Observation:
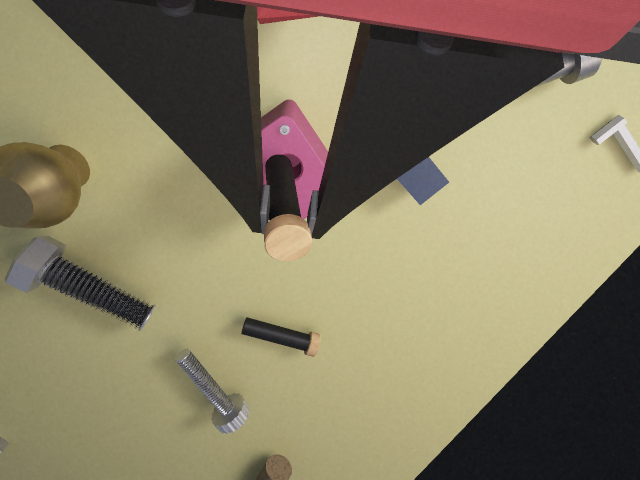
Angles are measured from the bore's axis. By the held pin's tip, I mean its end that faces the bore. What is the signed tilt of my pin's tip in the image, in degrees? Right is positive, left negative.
-9°

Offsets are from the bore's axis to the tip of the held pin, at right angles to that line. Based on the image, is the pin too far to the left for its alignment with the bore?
Yes

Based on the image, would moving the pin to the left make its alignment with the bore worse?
Yes

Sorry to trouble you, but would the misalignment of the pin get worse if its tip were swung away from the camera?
No

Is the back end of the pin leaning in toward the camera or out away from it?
away

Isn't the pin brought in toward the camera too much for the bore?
Yes

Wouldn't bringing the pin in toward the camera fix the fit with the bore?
No
